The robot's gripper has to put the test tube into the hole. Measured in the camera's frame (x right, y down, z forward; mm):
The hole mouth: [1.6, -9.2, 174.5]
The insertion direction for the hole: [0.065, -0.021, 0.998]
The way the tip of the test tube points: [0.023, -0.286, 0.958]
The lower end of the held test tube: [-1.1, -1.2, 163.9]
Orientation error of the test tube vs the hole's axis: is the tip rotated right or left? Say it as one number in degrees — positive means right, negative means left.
-2
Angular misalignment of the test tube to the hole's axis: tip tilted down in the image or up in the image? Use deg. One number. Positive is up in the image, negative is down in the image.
15
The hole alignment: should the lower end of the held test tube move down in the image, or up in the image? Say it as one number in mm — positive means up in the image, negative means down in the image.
7.7
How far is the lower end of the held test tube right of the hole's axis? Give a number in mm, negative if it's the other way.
-2.0
